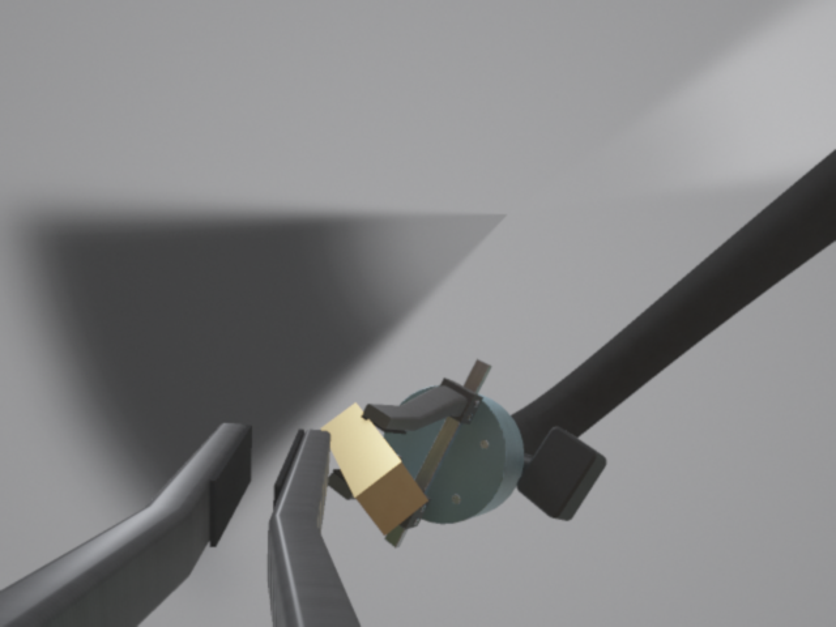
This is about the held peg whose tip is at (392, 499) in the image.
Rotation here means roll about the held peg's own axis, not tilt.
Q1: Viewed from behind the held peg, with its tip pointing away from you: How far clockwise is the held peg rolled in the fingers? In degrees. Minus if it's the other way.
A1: -28.7
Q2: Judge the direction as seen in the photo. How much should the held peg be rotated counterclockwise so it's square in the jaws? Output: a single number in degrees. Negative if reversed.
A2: 28.7
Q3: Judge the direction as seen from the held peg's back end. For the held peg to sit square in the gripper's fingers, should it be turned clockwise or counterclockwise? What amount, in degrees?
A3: 28.7° clockwise
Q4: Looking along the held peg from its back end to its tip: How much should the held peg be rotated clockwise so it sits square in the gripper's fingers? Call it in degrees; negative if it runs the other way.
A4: 28.7
